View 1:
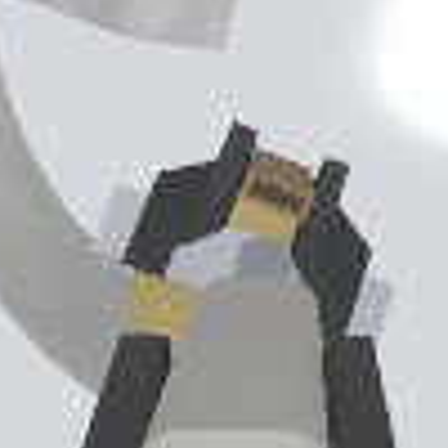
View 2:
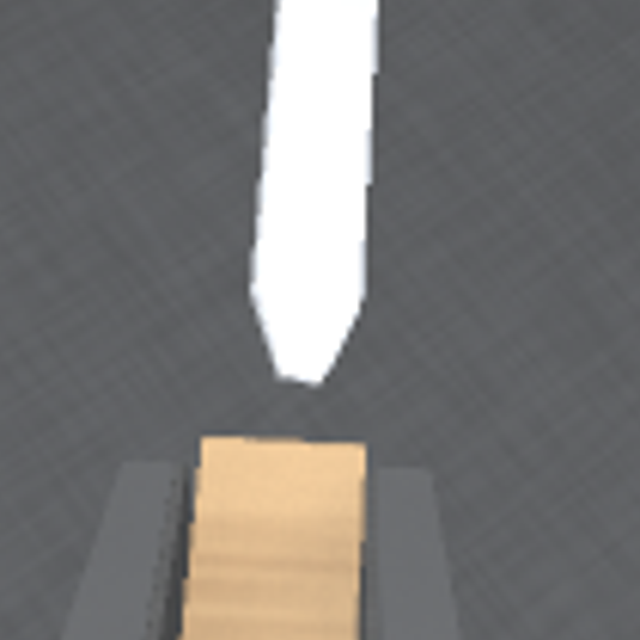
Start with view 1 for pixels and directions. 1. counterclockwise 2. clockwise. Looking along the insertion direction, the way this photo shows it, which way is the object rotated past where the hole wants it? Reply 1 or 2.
1
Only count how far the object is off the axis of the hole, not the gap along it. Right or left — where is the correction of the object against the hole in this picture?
Right
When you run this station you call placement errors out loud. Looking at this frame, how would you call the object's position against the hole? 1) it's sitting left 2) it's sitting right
1
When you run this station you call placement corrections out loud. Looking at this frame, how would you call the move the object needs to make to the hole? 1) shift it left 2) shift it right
2
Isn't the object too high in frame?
No
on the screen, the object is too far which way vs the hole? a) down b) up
a
